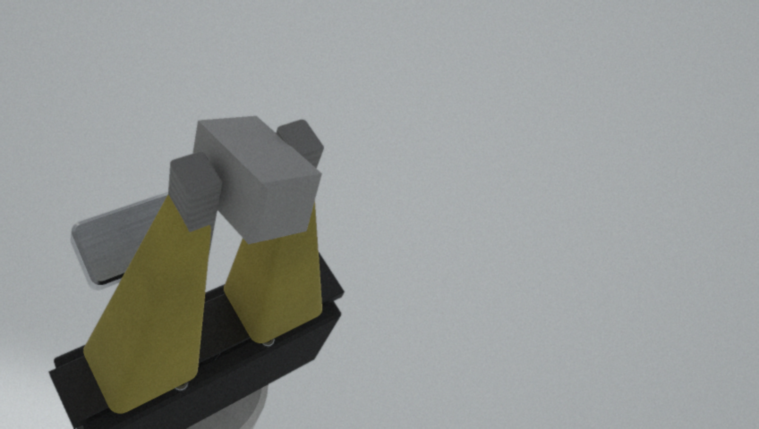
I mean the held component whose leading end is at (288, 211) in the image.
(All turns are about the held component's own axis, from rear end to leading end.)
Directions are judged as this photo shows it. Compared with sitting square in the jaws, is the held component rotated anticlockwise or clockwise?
Clockwise
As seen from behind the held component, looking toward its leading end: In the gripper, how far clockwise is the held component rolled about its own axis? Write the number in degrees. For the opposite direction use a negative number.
-13.8
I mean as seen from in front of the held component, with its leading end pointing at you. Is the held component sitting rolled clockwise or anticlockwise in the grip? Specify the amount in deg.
13.8° clockwise
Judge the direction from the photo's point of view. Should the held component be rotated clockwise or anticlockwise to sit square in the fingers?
Anticlockwise
